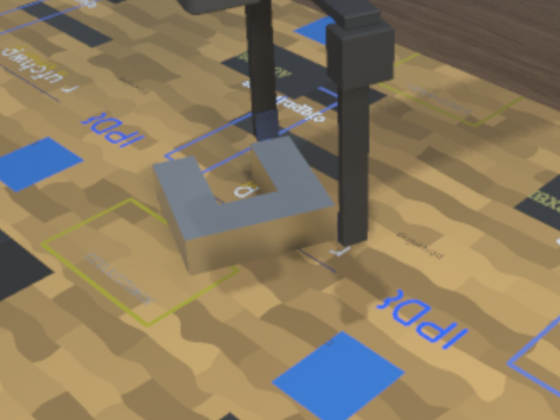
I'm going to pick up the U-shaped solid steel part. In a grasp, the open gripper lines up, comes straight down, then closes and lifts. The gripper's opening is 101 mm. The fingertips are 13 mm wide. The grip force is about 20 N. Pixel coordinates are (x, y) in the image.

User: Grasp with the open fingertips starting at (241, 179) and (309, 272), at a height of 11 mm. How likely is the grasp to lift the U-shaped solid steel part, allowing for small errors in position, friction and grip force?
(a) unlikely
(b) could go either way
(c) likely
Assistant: c
